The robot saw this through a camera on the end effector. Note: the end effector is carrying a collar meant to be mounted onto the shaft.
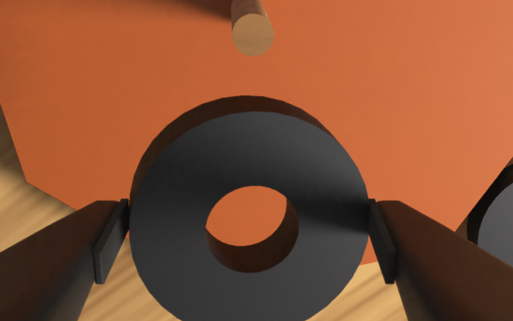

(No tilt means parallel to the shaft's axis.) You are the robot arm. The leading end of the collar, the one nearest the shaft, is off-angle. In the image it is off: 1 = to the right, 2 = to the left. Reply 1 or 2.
2
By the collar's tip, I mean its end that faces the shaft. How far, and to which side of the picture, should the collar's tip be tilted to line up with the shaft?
6.6° to the right
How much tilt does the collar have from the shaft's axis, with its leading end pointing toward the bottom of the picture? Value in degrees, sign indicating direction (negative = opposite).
-1.5
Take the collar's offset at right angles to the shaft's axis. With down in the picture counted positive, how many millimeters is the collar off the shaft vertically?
30.3 mm
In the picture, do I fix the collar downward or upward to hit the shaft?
Fix it upward in the picture.
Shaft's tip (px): (253, 35)
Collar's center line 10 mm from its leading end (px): (250, 225)
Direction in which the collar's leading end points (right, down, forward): [-0.16, -0.36, 0.92]
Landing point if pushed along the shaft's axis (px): (241, 171)
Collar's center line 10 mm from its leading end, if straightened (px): (244, 224)
